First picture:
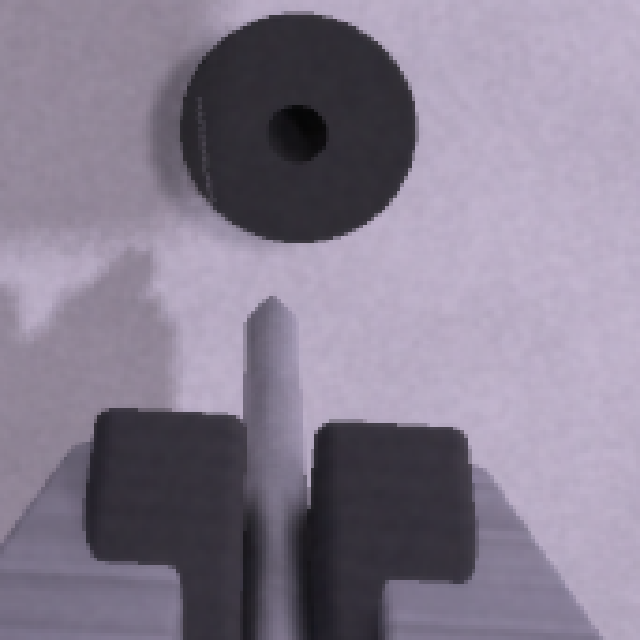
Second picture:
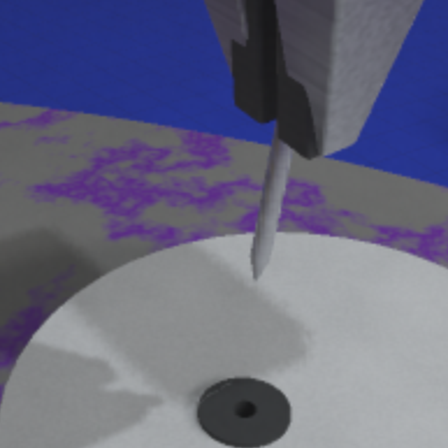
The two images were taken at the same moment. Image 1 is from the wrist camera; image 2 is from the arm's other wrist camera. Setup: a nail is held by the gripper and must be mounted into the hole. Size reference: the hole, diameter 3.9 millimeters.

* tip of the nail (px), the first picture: [271, 299]
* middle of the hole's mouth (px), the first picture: [297, 133]
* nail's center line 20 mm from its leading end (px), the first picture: [273, 461]
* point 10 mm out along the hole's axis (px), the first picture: [286, 190]
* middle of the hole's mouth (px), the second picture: [244, 409]
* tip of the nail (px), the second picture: [255, 281]
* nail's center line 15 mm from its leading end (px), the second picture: [273, 190]
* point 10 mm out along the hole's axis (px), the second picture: [248, 362]
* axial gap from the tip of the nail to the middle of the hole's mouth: 25.5 mm
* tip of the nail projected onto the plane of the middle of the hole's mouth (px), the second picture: [245, 411]
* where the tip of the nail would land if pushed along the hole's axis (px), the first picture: [302, 137]

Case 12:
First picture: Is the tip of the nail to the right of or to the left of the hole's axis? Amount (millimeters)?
0.4 mm right

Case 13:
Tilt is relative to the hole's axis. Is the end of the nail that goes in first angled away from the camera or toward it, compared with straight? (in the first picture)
away

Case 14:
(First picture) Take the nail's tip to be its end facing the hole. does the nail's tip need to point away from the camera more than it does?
no

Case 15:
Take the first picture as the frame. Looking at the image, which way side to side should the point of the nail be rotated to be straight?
Right

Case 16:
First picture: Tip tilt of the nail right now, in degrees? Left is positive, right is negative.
+4°
